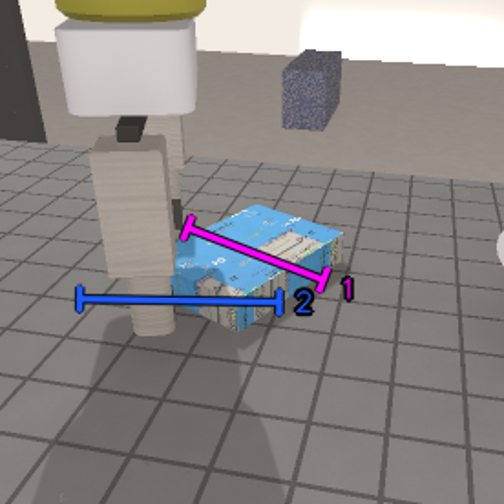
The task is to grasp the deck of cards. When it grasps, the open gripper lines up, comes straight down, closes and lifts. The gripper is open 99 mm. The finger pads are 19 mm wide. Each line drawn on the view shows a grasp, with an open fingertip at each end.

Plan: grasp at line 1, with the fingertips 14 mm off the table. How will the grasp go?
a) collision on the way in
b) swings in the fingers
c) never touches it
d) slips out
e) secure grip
e
